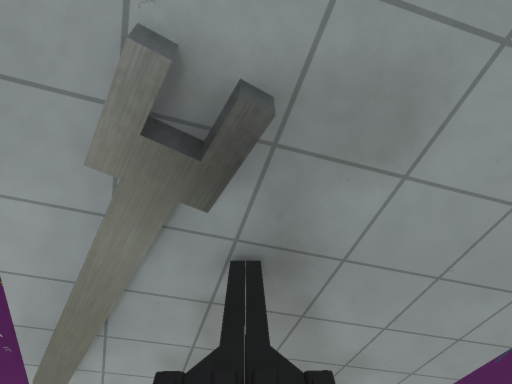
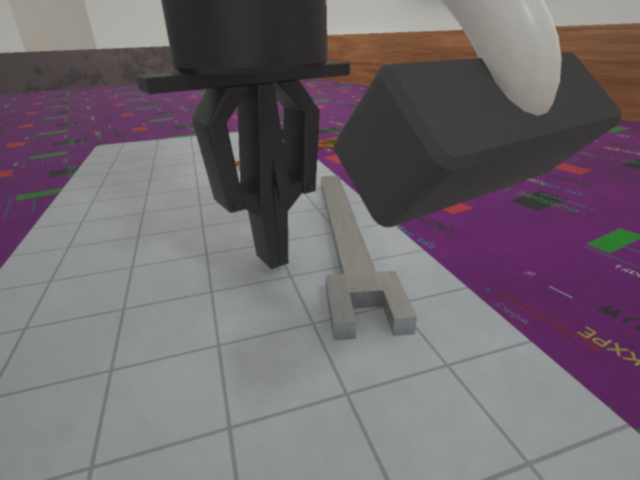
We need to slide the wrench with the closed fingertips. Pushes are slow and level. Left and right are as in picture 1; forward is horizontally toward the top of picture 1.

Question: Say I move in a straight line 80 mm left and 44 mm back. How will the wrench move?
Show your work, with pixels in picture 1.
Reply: The push goes from (245, 276) to (69, 337).
In picture 1, it goes mostly left.
The center of mass is at (105, 273).
The push's line passes below the center of mass.
Pushing left, below the center of mass, turns it clockwise.
Answer: It slides, and turns clockwise by about 10° (seen from above).

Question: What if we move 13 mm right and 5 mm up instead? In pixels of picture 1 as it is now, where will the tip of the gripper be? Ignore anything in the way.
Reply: (281, 288)
